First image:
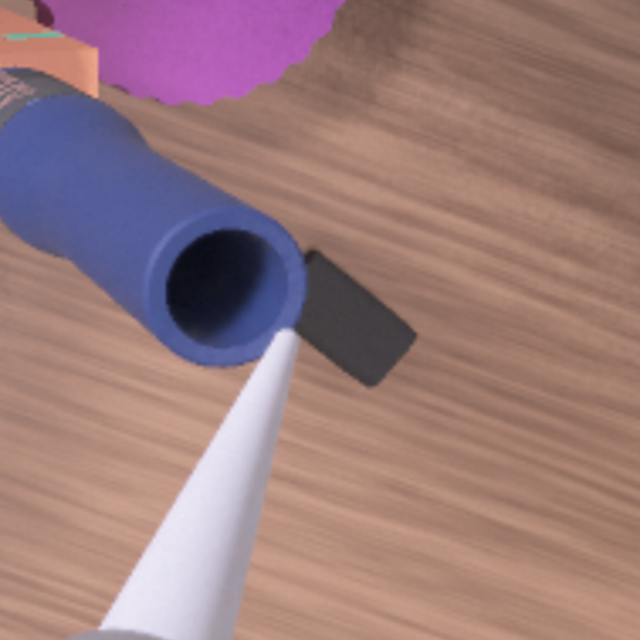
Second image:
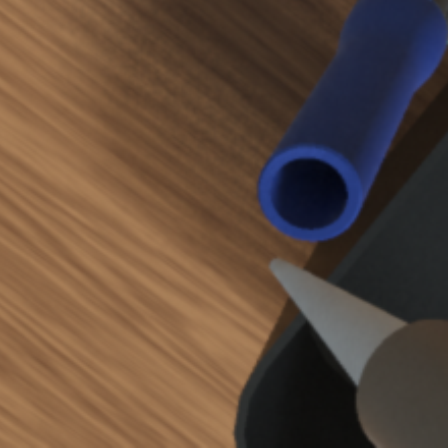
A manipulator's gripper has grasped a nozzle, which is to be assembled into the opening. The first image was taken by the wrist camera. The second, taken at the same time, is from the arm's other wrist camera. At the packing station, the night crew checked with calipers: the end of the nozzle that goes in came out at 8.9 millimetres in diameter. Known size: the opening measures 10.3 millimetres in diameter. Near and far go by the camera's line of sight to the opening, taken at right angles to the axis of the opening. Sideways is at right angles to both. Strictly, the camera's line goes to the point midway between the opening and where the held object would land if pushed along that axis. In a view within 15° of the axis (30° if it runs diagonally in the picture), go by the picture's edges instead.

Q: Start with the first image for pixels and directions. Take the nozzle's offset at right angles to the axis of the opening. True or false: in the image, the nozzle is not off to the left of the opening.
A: False
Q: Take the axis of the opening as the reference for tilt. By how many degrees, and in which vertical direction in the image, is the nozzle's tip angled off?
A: 18.9° up
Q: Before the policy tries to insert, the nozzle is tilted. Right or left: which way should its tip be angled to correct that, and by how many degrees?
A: Left, 25.2 degrees
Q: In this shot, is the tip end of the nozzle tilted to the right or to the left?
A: It's tilted to the right.
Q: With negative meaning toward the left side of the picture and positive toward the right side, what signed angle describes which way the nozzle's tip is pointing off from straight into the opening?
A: +25.2°
